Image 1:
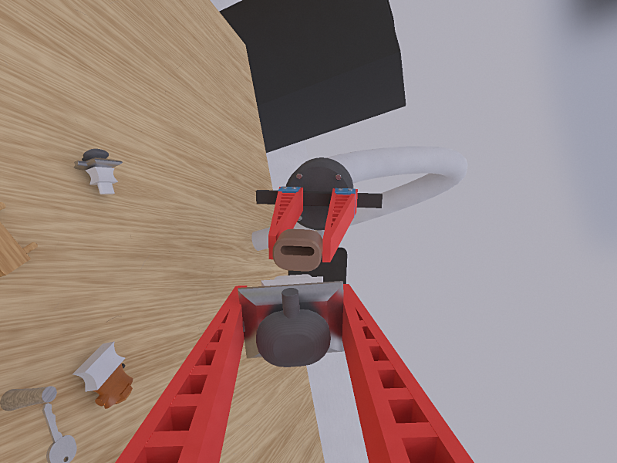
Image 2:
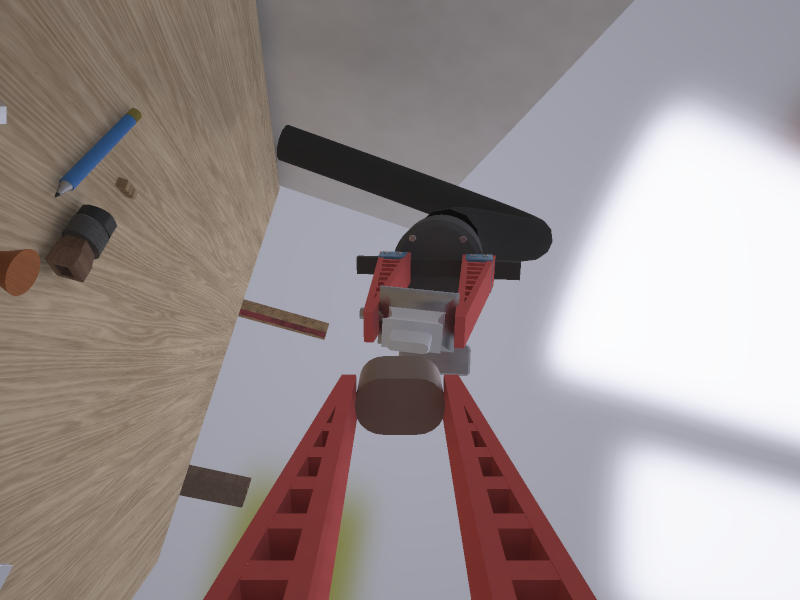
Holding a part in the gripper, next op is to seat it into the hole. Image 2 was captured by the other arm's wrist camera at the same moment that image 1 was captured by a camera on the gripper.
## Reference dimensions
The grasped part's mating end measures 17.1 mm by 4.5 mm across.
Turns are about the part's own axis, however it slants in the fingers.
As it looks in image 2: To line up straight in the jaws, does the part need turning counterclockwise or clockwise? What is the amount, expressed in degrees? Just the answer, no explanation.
counterclockwise, 3°

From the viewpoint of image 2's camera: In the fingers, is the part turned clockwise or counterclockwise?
clockwise
